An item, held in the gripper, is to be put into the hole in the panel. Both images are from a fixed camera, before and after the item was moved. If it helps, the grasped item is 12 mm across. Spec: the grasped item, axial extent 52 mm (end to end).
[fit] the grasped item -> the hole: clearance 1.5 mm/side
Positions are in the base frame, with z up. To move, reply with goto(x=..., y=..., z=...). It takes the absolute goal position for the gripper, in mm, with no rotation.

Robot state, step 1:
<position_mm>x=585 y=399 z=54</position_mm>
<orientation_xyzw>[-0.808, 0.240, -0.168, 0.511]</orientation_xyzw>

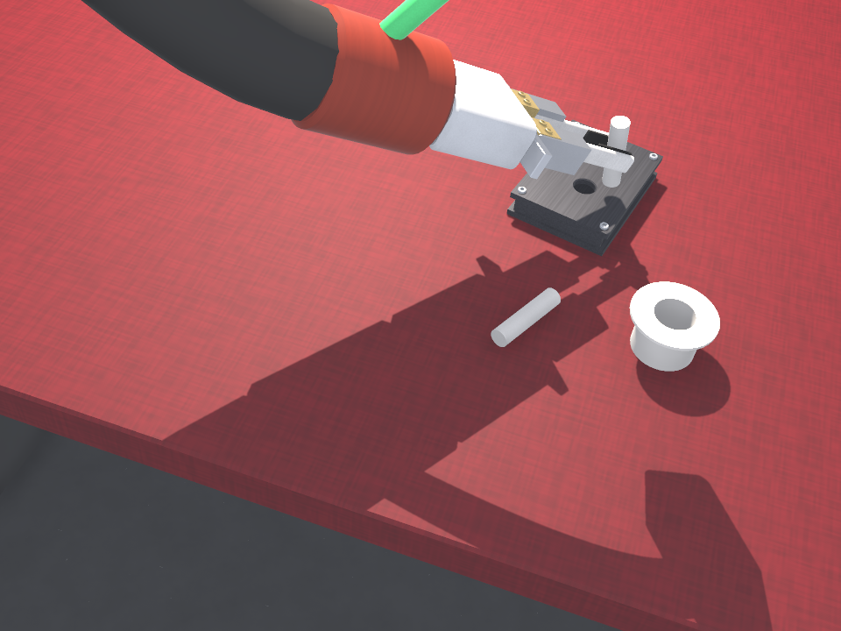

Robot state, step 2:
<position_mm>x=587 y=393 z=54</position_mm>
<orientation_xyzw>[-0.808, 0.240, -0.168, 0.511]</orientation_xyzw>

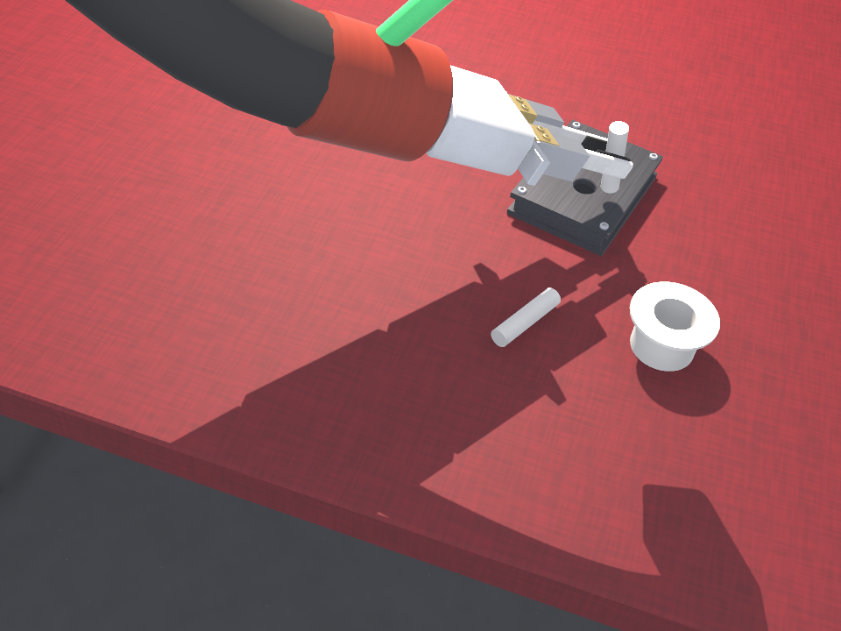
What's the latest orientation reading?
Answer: [-0.808, 0.240, -0.168, 0.511]

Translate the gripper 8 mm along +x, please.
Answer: goto(x=595, y=393, z=54)

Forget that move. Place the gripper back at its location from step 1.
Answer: goto(x=585, y=399, z=54)
